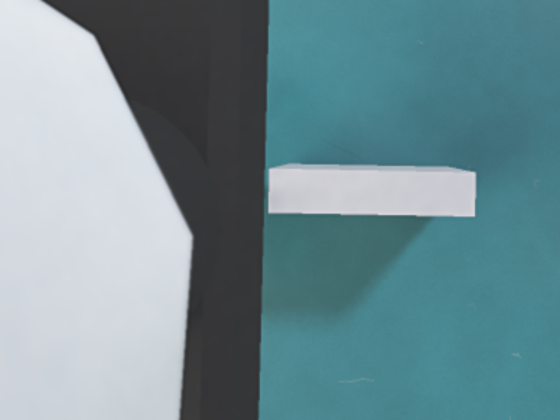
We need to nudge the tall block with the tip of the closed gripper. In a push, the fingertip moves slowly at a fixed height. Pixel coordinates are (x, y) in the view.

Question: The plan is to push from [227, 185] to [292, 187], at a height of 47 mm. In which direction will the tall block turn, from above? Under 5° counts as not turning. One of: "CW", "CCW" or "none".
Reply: none
